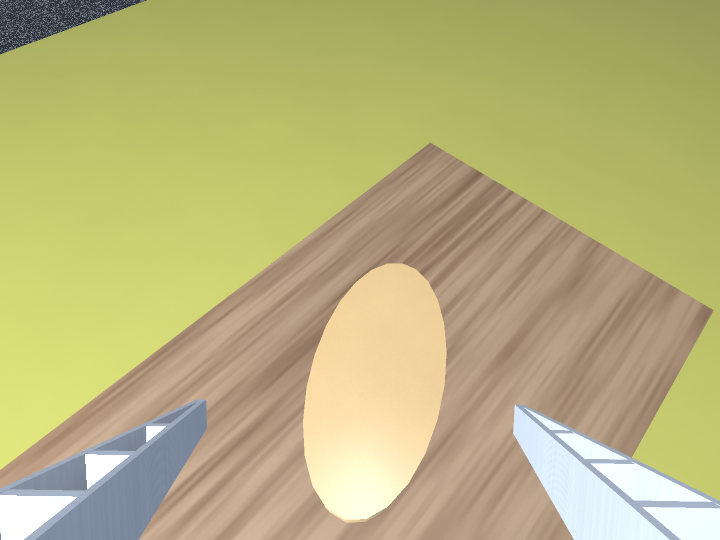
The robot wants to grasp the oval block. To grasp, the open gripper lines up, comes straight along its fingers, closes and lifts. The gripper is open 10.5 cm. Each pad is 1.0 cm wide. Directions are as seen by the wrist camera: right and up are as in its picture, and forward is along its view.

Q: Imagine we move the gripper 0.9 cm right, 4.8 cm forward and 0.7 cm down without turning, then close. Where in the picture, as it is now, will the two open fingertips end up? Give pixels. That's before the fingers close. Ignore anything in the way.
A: (265, 391) and (495, 395)

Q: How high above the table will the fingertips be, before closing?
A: 2.7 cm

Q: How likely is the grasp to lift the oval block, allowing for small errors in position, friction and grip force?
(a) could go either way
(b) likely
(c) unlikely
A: c

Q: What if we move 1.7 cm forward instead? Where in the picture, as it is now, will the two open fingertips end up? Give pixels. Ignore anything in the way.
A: (222, 398) and (497, 403)

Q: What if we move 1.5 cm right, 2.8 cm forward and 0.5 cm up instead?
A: (267, 378) and (524, 382)
